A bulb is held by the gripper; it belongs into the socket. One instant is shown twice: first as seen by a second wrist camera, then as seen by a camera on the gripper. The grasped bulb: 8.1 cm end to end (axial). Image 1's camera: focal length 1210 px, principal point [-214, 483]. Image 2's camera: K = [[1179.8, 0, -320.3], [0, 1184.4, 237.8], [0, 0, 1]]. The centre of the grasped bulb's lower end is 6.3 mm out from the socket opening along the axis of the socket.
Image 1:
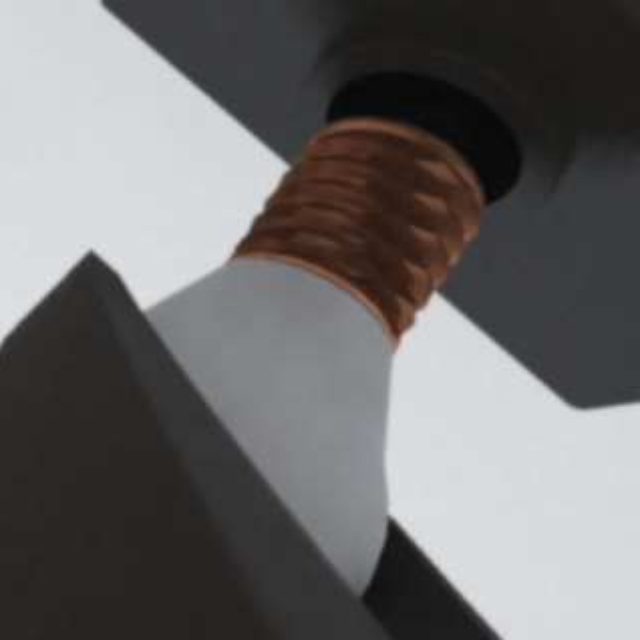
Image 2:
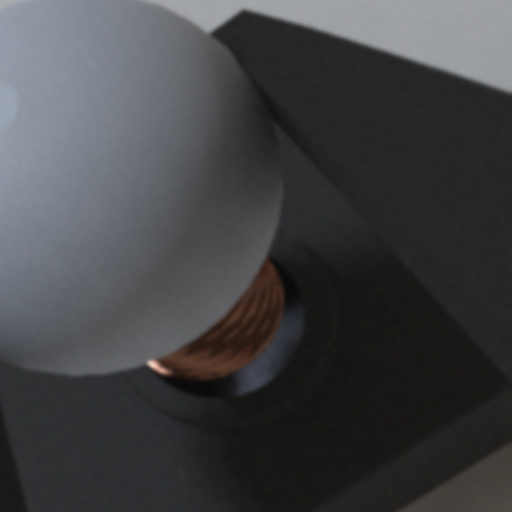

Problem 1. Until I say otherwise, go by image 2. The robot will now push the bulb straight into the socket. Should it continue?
Yes. It's lined up and straight, so push it straight in.
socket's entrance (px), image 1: [419, 144]
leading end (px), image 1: [393, 178]
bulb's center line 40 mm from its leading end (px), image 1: [243, 402]
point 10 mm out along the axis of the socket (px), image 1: [383, 198]
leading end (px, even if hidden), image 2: [202, 306]
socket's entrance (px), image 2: [215, 319]
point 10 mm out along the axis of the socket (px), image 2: [197, 302]
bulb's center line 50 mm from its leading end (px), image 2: [89, 201]
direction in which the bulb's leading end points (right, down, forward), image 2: [0.62, 0.32, 0.71]
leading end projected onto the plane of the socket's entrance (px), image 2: [214, 316]
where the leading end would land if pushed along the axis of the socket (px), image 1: [416, 144]
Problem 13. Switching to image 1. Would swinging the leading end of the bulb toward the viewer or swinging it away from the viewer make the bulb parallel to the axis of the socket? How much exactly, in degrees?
toward, 0.3°
